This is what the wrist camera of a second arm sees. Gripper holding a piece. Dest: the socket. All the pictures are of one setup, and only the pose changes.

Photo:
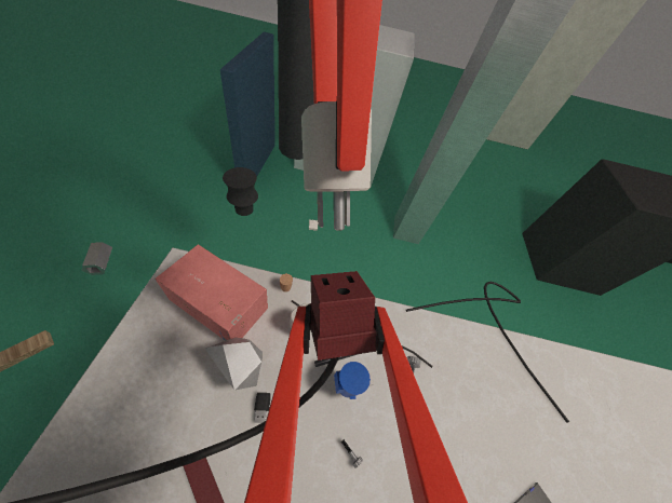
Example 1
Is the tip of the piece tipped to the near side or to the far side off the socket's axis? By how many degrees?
Near side, 8°

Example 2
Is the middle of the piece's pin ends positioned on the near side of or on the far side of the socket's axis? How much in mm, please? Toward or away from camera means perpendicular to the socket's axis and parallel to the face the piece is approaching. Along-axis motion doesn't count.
Far side, 5.2 mm

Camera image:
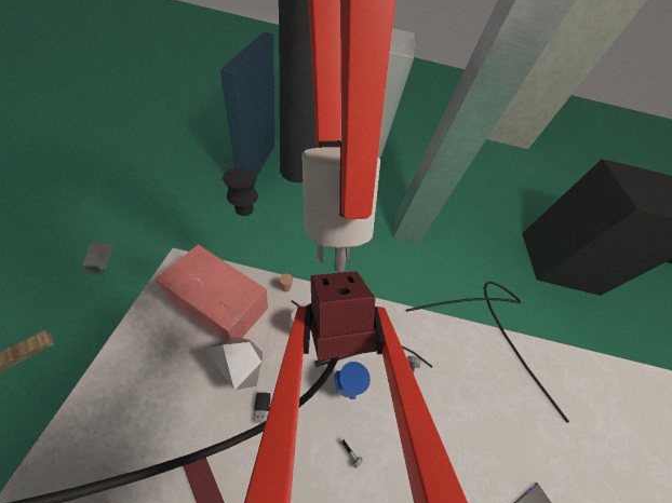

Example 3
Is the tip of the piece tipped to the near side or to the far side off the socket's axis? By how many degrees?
Far side, 7°

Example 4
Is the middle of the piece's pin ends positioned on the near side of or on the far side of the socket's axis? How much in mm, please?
Near side, 0.6 mm

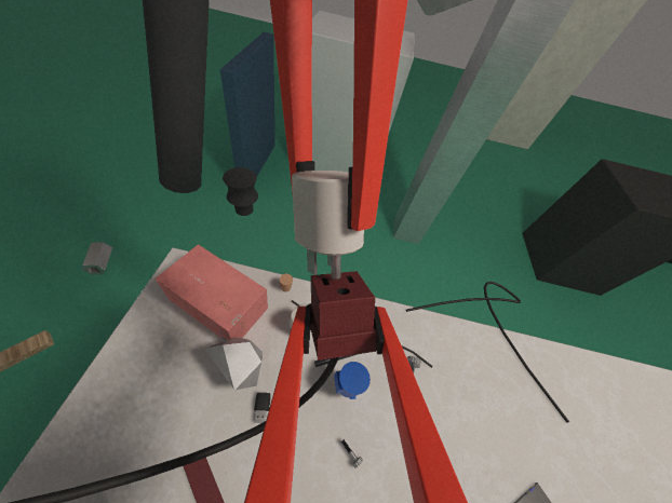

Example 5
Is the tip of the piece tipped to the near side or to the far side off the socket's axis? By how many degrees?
0°

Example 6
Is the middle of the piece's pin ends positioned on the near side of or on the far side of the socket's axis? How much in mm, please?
Far side, 7.7 mm

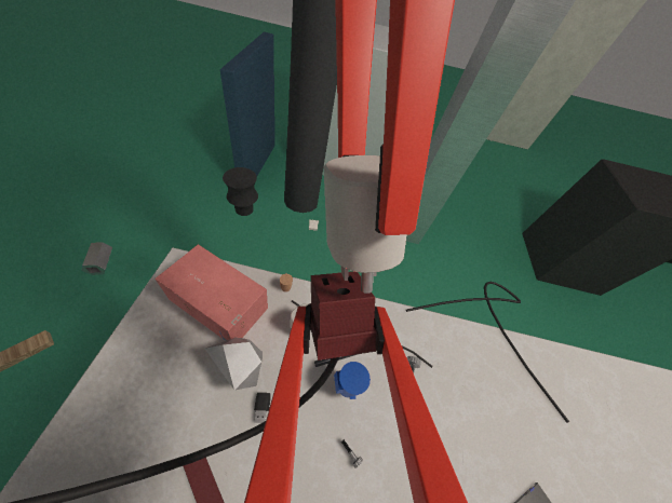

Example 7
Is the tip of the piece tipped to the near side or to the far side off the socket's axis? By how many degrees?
Far side, 10°

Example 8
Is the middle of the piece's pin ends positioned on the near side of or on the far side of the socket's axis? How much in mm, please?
Near side, 12.0 mm

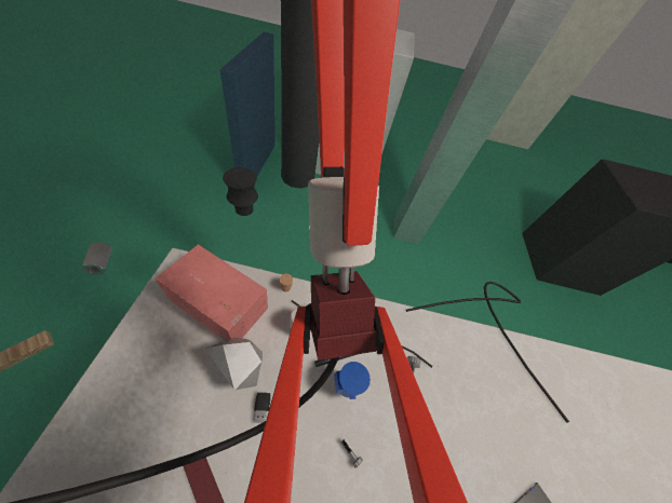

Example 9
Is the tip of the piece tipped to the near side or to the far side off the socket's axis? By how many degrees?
0°

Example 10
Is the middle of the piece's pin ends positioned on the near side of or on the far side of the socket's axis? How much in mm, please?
0.0 mm
